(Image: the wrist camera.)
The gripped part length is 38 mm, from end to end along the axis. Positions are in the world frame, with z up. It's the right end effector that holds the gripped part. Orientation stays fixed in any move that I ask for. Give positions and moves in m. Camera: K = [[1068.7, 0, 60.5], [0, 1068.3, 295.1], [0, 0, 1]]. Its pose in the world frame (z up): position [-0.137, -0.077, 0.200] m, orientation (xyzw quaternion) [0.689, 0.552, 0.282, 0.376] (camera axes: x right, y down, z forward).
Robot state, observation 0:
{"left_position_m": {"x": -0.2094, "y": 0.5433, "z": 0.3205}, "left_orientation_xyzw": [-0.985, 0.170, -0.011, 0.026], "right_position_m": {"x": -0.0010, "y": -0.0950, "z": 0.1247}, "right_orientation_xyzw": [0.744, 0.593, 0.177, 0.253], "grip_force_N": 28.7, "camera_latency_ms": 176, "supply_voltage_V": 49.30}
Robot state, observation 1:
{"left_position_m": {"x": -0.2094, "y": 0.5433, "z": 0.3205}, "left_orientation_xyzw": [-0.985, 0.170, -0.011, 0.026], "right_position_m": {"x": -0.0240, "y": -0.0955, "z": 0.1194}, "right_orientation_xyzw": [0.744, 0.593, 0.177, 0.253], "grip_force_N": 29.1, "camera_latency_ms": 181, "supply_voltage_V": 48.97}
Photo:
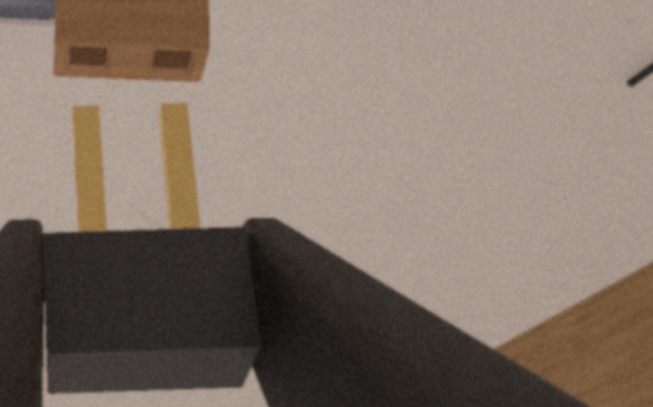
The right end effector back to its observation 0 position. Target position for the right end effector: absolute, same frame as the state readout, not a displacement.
{"x": -0.0010, "y": -0.0950, "z": 0.1247}
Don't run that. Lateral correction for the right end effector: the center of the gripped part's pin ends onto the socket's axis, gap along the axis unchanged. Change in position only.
{"x": 0.0030, "y": -0.0006, "z": -0.0008}
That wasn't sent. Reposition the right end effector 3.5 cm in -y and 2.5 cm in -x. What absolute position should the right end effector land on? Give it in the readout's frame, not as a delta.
{"x": -0.0490, "y": -0.1305, "z": 0.1194}
